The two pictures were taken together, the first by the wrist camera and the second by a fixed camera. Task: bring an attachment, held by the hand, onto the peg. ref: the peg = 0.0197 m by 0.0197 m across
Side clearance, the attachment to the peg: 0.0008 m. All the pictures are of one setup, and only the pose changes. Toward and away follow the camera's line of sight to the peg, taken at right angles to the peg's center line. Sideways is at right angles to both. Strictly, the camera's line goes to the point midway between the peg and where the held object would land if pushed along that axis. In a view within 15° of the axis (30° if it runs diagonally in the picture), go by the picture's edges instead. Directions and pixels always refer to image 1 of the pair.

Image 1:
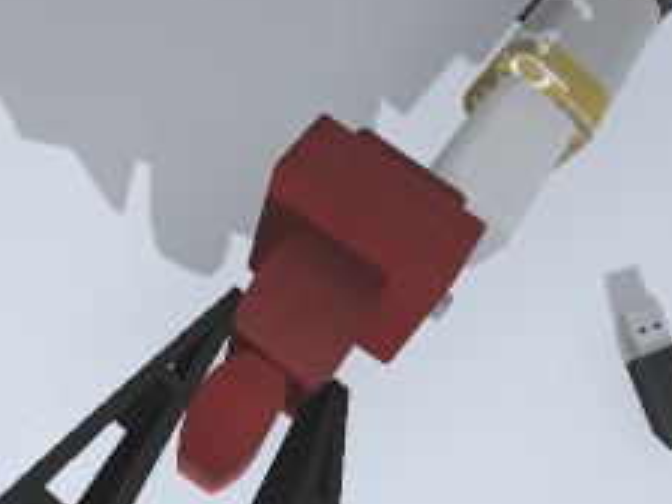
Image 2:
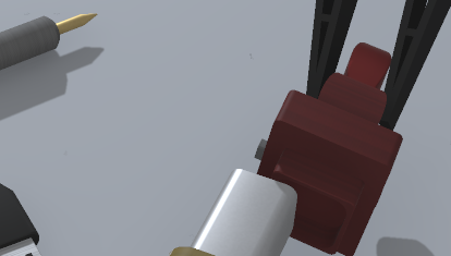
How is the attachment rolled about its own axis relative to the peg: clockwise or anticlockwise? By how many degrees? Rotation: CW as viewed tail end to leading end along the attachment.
9 degrees anticlockwise
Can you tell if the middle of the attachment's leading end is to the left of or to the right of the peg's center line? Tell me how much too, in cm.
1.2 cm left
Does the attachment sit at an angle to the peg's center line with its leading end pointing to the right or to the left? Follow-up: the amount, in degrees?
1 degree left
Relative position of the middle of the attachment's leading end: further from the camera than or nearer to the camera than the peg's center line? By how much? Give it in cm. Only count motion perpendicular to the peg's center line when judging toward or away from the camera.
0.0 cm
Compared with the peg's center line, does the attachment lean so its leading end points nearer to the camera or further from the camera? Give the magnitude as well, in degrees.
1 degree further
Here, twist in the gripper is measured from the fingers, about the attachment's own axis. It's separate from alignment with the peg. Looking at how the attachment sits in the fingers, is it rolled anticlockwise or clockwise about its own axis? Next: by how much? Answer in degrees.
18 degrees anticlockwise
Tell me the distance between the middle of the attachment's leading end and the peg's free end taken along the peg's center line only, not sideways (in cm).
0.2

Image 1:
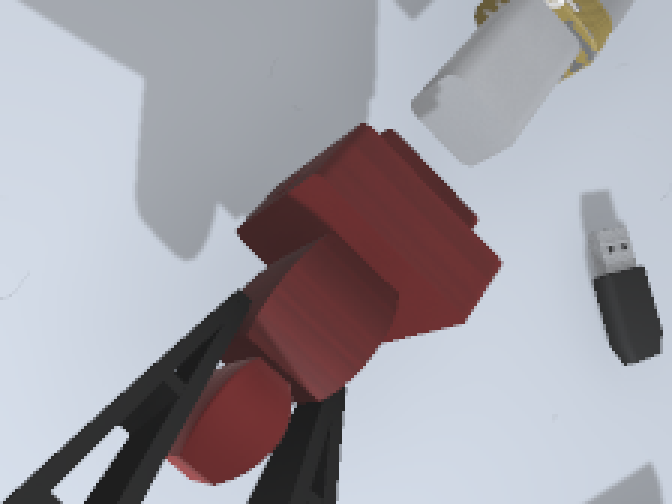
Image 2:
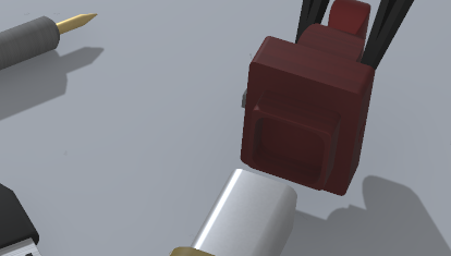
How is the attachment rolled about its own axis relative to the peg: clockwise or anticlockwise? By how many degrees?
0 degrees
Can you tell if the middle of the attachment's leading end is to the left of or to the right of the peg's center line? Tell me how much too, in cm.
0.0 cm
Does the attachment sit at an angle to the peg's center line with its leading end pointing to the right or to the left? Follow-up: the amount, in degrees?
0 degrees
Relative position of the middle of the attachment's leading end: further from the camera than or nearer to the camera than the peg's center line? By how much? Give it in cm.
0.0 cm
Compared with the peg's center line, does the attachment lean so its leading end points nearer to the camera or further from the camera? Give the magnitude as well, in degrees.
0 degrees
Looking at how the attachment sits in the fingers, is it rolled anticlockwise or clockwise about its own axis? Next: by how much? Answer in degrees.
0 degrees
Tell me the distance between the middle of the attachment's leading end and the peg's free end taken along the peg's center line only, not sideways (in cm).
2.2

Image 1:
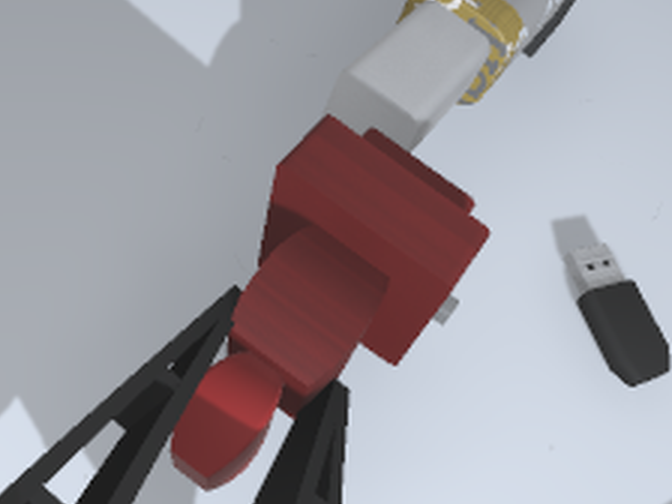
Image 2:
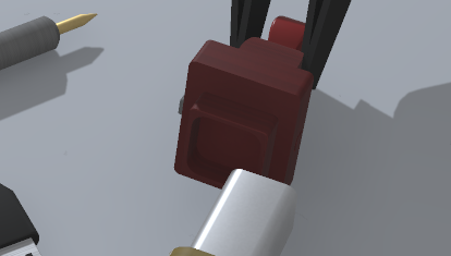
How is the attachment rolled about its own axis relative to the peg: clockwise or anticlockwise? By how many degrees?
1 degree anticlockwise
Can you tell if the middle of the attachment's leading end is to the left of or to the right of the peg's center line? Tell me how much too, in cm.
1.5 cm right
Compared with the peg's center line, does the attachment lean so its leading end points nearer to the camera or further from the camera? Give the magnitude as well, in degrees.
8 degrees nearer
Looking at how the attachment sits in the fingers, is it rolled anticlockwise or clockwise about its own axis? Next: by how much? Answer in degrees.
19 degrees anticlockwise
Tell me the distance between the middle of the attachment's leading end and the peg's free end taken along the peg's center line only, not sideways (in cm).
1.0

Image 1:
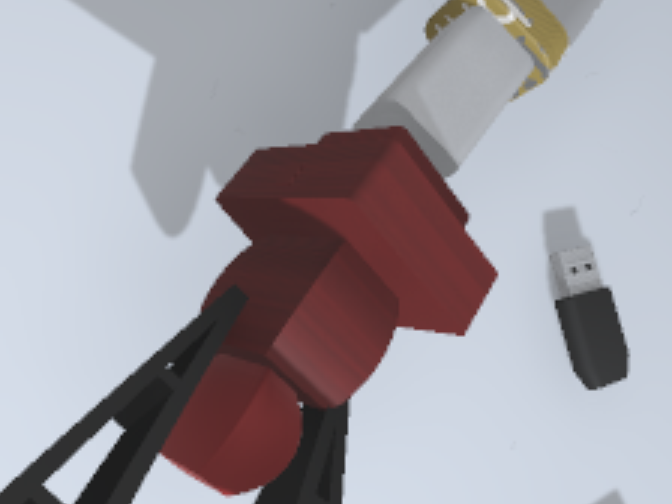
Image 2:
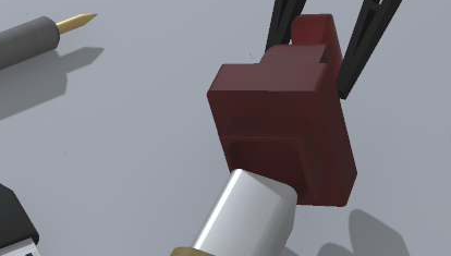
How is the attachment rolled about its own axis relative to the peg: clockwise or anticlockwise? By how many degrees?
19 degrees clockwise
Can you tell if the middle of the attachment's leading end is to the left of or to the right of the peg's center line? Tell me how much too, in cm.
0.2 cm right
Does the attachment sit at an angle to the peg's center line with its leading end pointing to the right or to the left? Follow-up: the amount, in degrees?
3 degrees left
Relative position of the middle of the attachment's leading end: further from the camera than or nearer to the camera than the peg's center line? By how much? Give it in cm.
0.3 cm nearer
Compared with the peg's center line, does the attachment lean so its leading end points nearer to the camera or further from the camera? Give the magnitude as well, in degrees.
3 degrees nearer
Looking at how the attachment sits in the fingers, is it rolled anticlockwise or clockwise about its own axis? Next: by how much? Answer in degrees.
19 degrees clockwise
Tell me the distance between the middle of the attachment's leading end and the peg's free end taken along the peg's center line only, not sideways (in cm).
0.8
